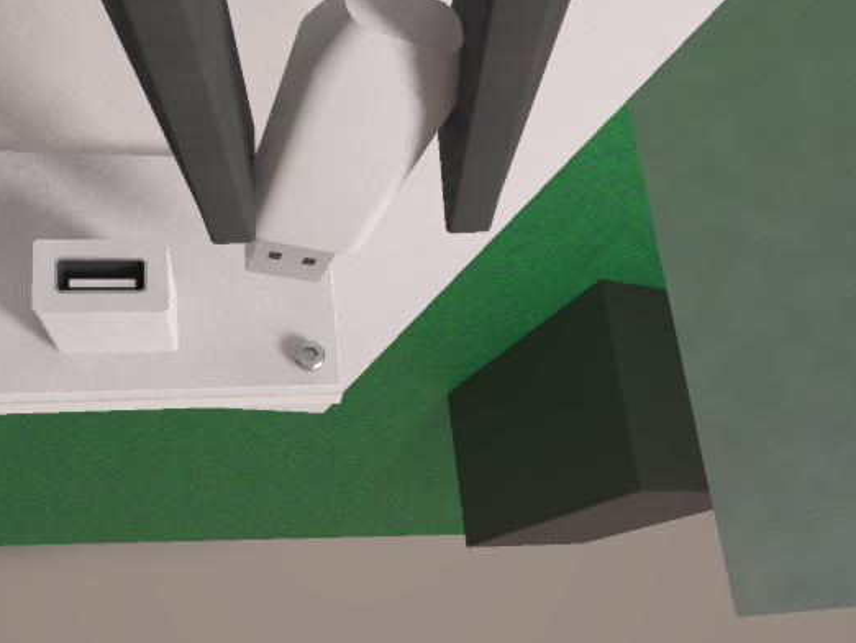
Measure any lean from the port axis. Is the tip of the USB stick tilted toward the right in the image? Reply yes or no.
no

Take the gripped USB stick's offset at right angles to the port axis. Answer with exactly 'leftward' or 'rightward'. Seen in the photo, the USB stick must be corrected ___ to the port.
leftward

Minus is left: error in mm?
27.5 mm

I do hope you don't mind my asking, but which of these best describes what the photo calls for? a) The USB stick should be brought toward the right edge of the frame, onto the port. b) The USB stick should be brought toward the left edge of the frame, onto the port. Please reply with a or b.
b

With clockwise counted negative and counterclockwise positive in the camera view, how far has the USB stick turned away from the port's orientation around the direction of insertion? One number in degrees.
-3°
